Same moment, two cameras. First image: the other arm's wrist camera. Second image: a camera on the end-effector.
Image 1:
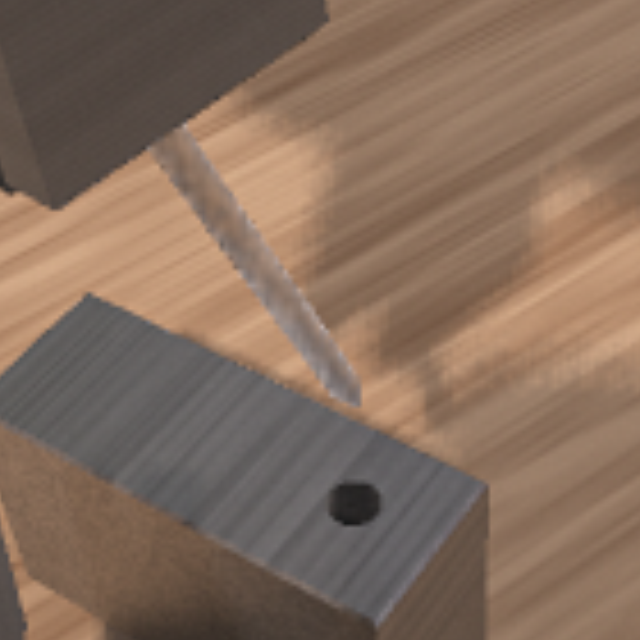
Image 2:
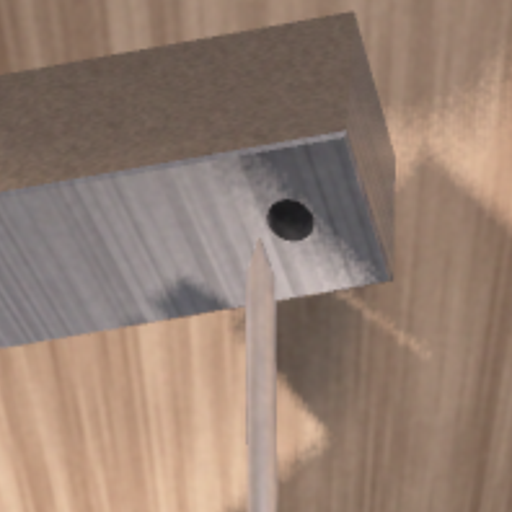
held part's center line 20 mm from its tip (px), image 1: (278, 293)
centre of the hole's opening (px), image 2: (290, 220)
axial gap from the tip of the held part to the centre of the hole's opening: 9 mm

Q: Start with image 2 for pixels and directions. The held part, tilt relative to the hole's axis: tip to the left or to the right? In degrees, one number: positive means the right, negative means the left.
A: -6
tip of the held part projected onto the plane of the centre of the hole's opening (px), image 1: (363, 470)
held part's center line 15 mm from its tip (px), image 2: (261, 373)
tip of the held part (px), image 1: (358, 405)

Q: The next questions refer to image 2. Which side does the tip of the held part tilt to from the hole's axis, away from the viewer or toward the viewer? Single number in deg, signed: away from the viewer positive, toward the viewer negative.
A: -20
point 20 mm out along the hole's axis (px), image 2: (277, 336)

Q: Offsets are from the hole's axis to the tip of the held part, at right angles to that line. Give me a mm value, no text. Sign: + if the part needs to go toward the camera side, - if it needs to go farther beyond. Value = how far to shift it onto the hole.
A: -3

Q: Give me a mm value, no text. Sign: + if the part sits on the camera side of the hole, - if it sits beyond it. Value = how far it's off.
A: 3
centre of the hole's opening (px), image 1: (354, 503)
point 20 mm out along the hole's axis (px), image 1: (339, 343)
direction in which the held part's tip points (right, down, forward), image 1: [0.29, 0.39, 0.87]
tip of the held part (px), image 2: (259, 239)
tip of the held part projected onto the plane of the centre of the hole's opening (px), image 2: (266, 192)

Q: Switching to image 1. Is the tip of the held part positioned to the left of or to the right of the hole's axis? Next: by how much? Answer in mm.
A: 1 mm right

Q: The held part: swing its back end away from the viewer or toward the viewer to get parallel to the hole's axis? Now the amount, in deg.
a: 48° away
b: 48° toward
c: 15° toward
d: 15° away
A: d
